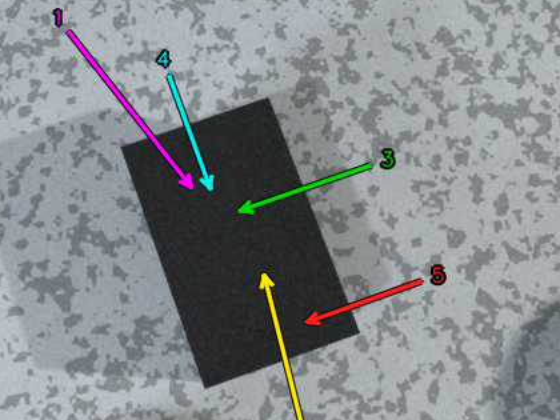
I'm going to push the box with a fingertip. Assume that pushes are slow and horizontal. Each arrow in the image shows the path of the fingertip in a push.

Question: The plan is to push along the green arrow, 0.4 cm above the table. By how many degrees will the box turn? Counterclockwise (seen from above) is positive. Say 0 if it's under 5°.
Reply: 25
